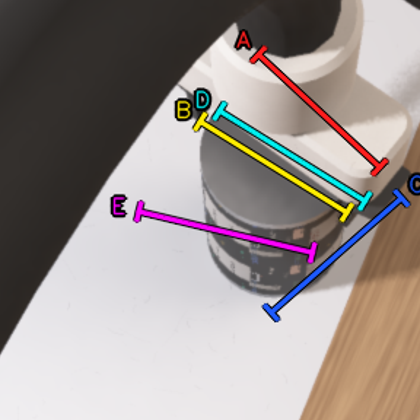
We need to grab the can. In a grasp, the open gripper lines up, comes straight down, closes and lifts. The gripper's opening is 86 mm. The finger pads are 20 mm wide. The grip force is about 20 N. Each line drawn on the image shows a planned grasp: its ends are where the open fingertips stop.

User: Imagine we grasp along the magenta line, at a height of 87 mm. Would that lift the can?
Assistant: No.
